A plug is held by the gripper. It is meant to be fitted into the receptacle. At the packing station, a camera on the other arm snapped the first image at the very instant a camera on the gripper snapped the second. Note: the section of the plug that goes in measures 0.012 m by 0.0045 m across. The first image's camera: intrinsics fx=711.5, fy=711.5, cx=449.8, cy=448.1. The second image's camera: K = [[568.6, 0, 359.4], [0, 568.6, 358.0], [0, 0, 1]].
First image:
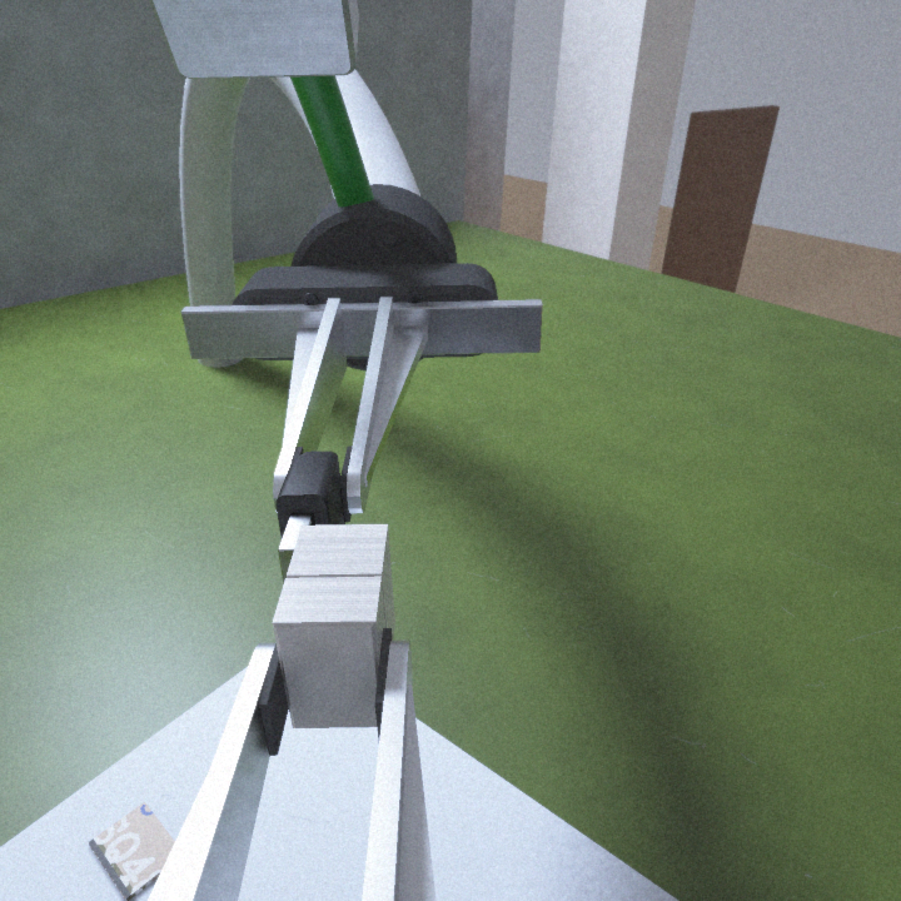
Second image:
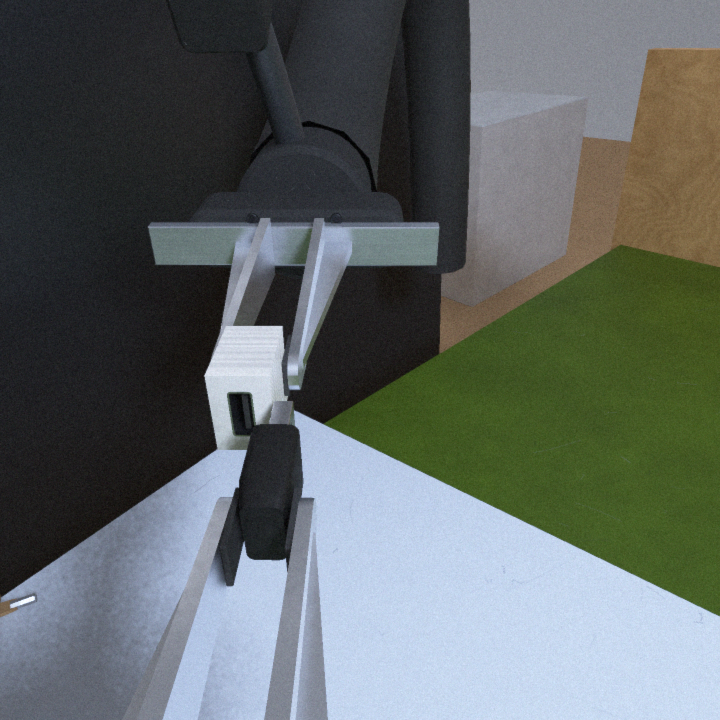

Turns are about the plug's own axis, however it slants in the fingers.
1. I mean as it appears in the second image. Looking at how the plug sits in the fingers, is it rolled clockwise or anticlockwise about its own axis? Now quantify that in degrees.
0.0°
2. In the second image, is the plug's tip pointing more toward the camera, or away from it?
away
